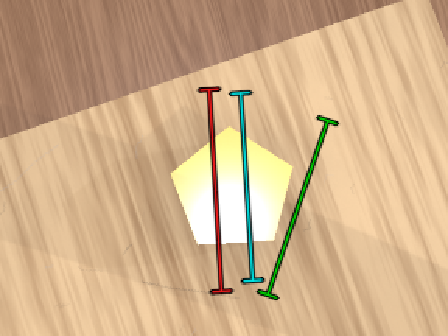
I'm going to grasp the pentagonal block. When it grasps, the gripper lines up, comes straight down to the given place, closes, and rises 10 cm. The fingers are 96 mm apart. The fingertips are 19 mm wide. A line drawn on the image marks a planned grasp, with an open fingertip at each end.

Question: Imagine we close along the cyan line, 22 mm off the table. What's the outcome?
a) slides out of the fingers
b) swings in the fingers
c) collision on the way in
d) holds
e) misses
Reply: d
